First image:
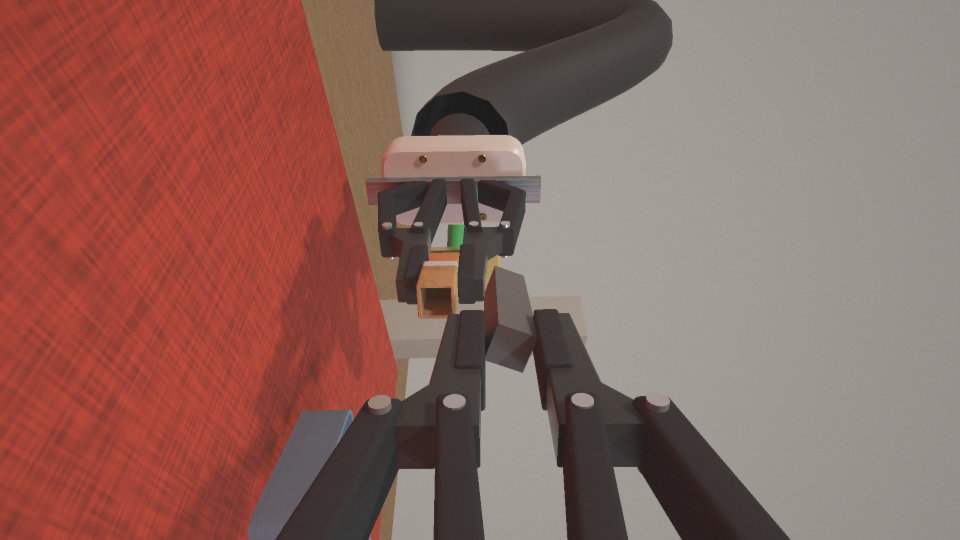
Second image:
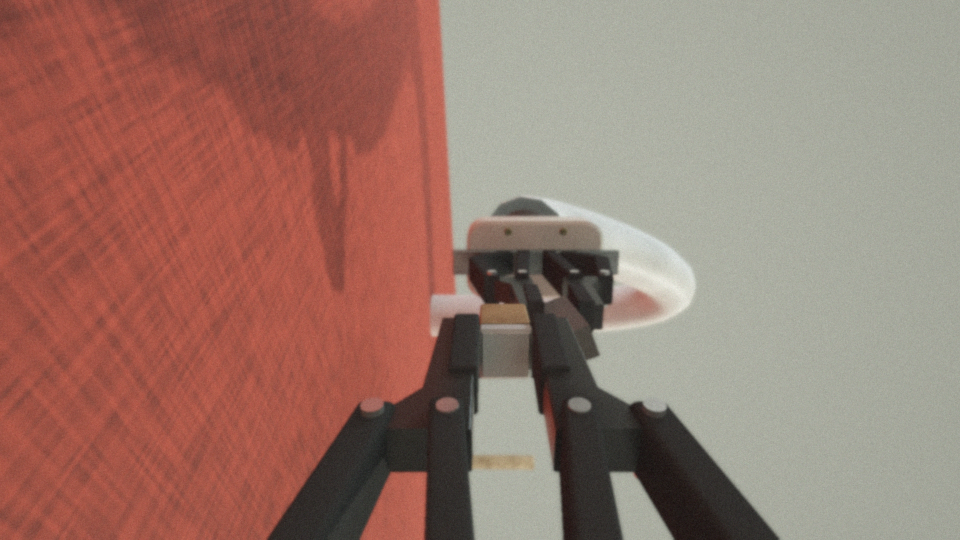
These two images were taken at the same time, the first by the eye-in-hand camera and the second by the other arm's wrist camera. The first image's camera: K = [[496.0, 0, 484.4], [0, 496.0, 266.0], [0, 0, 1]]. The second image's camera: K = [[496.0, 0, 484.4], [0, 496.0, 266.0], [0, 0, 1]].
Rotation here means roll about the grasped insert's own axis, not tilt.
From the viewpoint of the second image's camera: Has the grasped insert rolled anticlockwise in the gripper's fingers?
yes
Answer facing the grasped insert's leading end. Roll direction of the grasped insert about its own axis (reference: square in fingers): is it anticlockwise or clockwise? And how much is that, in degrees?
21 deg anticlockwise
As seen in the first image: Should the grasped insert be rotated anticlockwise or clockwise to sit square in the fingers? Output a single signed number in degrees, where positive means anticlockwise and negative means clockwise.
21
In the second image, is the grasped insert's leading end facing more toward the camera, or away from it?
toward
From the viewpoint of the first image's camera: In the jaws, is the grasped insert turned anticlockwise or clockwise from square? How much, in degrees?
21 deg clockwise
